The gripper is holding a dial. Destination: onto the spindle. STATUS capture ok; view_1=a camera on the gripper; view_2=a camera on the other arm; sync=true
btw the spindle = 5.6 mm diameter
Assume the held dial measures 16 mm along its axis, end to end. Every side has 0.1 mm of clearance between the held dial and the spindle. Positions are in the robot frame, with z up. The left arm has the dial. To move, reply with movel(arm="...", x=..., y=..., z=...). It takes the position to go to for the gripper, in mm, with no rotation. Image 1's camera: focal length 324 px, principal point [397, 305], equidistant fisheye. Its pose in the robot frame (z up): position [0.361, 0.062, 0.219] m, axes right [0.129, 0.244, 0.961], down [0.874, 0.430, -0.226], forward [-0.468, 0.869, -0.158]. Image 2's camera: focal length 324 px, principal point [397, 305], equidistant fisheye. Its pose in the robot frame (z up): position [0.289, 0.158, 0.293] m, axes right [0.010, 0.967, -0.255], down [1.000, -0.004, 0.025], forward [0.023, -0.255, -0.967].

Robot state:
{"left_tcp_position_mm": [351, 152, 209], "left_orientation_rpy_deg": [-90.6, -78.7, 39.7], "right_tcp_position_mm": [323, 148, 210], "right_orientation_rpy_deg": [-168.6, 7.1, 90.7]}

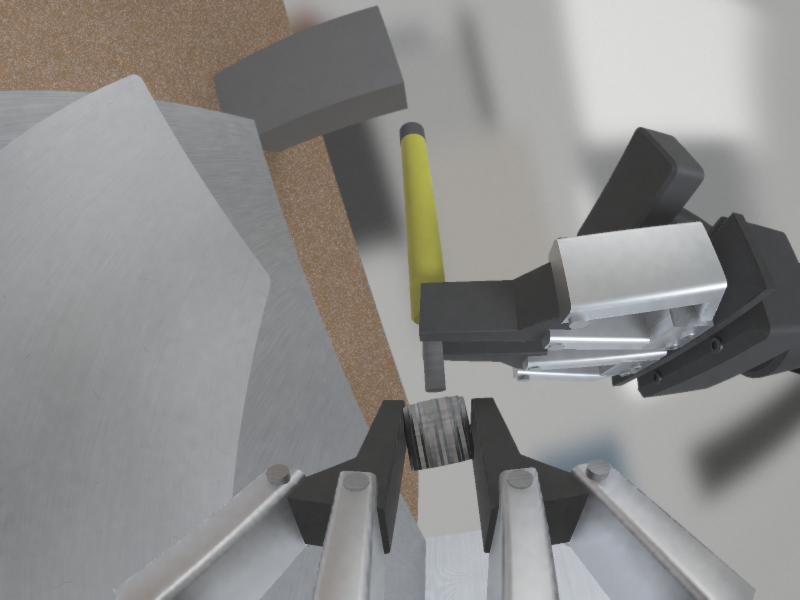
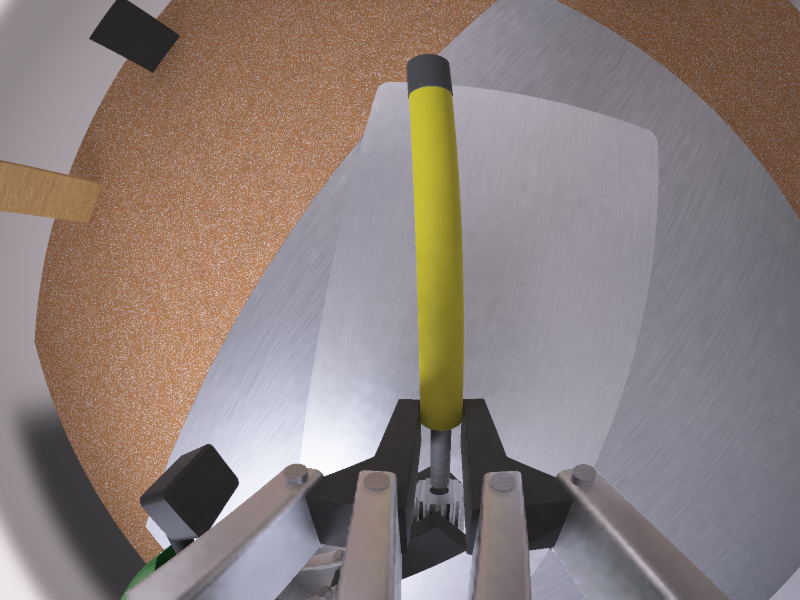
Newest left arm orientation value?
[-90.6, -78.7, 39.7]
